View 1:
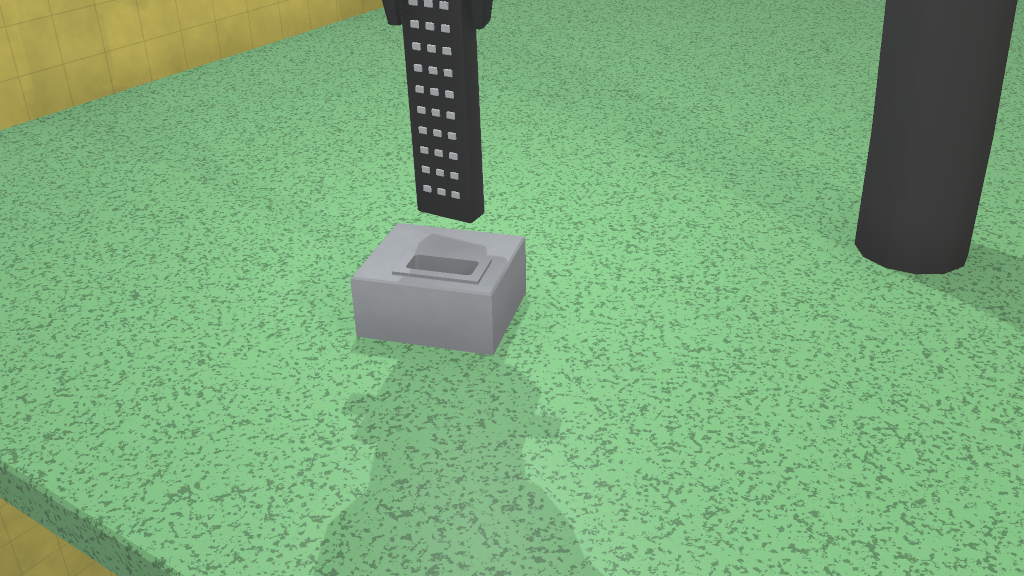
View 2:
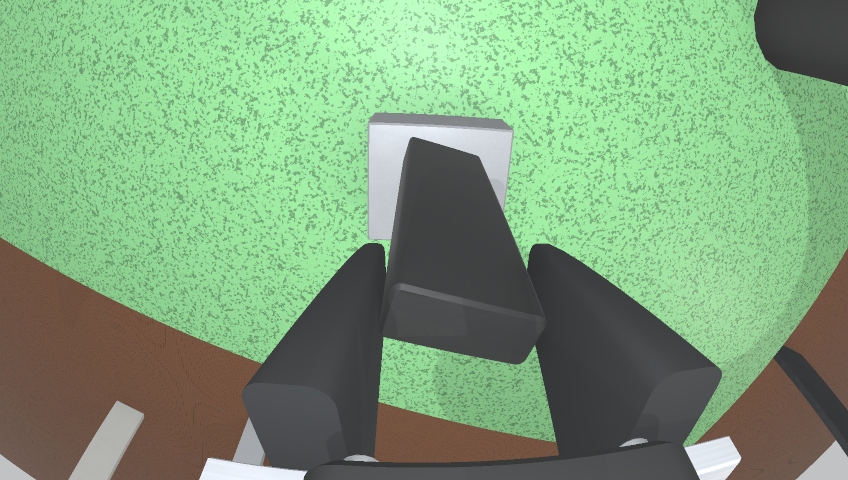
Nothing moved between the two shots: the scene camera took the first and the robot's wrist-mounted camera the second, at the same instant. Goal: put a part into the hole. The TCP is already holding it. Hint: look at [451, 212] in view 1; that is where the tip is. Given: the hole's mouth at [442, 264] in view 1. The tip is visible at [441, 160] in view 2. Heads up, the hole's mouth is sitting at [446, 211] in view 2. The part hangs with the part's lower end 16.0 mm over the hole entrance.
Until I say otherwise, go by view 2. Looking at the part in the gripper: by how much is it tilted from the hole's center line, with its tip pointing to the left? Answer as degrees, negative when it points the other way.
-0.5
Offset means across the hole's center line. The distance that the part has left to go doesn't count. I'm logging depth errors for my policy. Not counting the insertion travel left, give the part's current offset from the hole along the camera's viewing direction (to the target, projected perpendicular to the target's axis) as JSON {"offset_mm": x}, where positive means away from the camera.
{"offset_mm": -35.6}
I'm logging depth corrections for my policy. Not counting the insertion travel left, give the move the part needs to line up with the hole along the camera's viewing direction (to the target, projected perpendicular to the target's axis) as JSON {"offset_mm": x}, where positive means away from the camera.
{"offset_mm": 35.6}
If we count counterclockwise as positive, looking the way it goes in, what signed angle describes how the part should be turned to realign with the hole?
13.9°
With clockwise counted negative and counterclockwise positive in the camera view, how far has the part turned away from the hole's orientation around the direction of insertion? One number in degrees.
-13.9°
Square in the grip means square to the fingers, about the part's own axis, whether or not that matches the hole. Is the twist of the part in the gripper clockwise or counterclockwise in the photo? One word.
clockwise
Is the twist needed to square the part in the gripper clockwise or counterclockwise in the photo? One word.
counterclockwise
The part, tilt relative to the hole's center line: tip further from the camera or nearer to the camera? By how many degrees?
1.7 deg nearer
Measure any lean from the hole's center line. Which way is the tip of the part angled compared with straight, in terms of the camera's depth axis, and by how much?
Toward the camera, 1.7°
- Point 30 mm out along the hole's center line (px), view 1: [439, 216]
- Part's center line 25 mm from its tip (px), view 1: [448, 173]
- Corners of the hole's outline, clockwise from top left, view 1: [415, 254], [480, 261], [471, 275], [404, 267]
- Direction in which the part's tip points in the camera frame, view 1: [0.03, 0.86, 0.52]
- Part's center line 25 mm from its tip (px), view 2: [443, 175]
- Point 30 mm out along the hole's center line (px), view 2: [449, 232]
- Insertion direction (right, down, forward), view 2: [0.00, -0.46, 0.89]
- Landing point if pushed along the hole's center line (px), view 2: [440, 152]
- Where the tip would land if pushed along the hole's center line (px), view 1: [452, 236]
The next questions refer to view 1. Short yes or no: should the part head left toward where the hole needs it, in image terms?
Yes
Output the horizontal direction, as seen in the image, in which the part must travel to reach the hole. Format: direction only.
left
